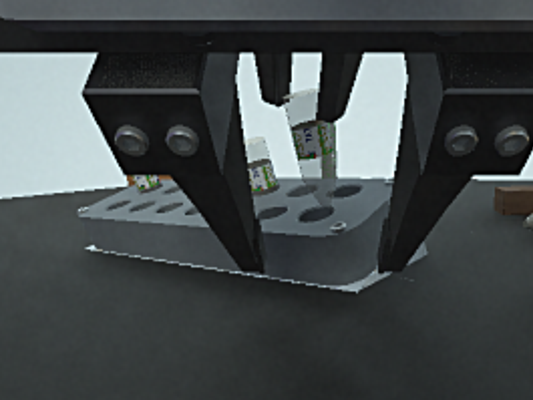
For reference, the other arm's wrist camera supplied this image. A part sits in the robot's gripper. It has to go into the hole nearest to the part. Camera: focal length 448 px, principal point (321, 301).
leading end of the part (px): (326, 206)
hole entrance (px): (315, 213)
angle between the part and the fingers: 21°
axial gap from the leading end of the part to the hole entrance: 0.5 mm
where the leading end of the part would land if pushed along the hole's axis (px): (326, 207)

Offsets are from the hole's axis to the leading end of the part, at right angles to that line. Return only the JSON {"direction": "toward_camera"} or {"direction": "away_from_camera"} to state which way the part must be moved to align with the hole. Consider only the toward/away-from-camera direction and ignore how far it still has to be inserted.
{"direction": "toward_camera"}

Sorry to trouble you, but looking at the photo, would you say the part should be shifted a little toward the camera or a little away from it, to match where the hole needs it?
toward

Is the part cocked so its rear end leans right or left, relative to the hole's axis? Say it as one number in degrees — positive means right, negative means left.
0

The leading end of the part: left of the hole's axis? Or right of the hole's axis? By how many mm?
right, 4.6 mm

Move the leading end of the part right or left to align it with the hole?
left
